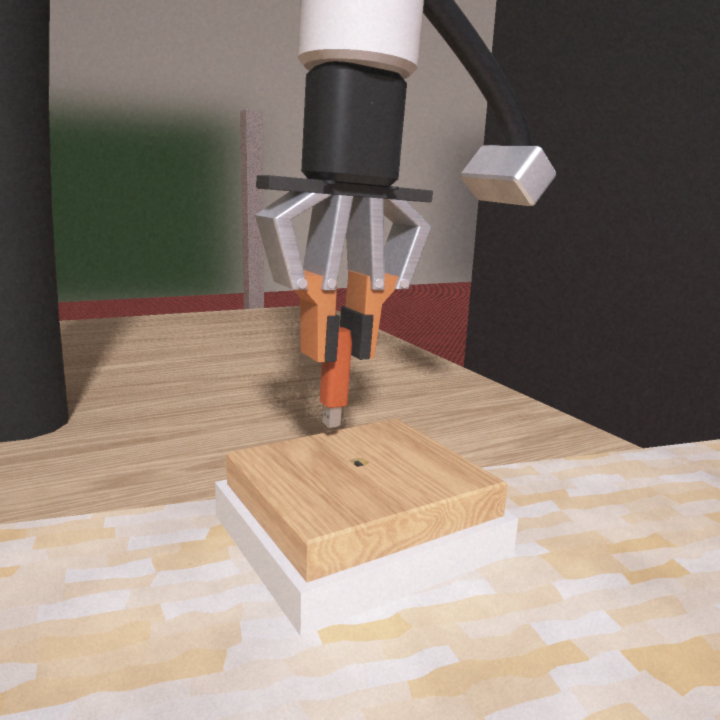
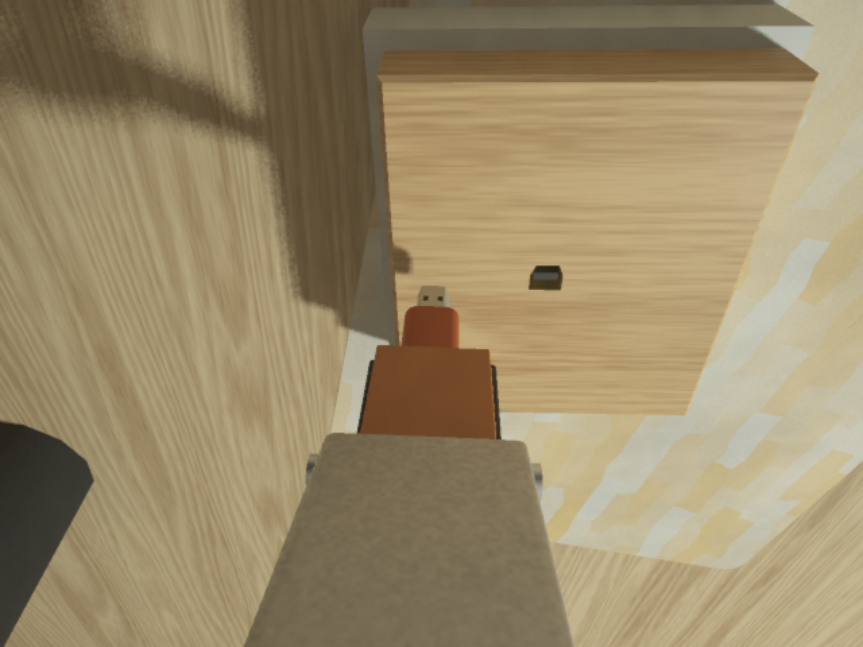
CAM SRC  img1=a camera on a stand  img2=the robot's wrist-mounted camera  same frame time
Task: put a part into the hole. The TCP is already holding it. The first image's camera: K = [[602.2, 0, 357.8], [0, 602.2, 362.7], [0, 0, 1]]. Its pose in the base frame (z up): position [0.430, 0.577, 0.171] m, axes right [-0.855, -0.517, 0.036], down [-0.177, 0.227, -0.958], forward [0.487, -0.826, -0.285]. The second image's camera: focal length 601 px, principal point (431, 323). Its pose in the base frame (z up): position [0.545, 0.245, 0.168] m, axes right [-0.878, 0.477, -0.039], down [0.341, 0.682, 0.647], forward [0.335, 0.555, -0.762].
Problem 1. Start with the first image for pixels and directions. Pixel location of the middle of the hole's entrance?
(359, 461)
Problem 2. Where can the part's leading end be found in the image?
(331, 424)
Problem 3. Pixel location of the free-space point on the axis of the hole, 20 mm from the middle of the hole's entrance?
(361, 424)
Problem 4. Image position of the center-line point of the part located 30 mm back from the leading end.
(335, 370)
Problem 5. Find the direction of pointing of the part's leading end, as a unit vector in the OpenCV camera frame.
[-0.08, 0.96, 0.26]
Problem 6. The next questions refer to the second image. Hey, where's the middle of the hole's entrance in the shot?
(546, 278)
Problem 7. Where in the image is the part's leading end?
(433, 297)
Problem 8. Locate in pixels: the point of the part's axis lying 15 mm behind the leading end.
(431, 334)
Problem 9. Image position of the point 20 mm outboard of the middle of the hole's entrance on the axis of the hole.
(555, 327)
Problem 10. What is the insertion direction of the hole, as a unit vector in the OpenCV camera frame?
[0.04, -0.65, 0.76]
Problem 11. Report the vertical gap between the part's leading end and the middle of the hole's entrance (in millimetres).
9.1 mm
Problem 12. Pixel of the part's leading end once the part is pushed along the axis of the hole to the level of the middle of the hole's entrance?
(434, 276)
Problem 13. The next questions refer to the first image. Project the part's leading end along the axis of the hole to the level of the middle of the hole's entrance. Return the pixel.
(331, 440)
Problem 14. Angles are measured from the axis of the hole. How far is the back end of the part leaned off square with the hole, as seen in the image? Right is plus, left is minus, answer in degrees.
2°
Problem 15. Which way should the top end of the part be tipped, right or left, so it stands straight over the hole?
It should be tipped left.
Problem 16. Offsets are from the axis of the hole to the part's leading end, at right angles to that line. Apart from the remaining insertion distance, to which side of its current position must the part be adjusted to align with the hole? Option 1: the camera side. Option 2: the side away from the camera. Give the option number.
1
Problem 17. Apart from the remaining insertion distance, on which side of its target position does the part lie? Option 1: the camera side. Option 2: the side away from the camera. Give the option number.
2
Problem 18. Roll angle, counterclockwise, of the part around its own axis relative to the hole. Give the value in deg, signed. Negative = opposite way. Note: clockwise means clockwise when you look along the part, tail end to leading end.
-2
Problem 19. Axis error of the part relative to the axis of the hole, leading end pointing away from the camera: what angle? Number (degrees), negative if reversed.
-1
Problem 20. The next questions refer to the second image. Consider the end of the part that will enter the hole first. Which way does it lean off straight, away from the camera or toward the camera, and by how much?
Away from the camera, 3°
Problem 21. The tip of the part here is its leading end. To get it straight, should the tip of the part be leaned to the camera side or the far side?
Lean it 3° to the camera side.
